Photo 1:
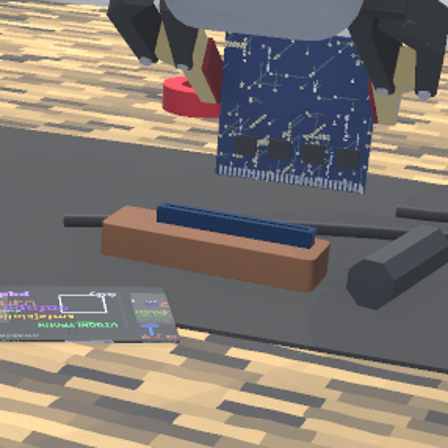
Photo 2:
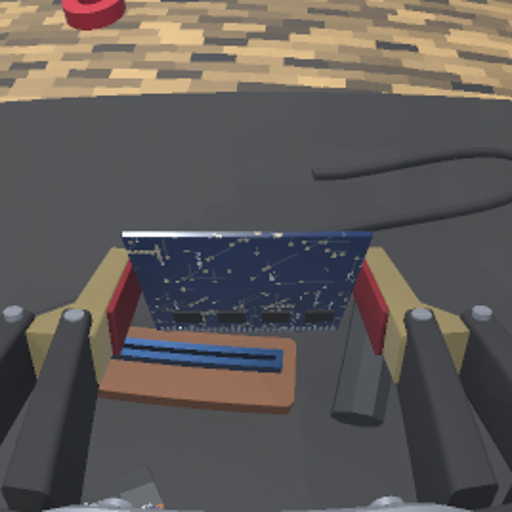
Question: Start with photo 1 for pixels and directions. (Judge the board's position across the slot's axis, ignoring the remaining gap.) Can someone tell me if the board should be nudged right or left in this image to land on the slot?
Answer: It should be nudged left.
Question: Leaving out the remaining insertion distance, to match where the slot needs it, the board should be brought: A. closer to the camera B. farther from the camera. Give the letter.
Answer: B
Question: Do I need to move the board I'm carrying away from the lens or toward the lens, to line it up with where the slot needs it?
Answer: I need to move it away from the lens.
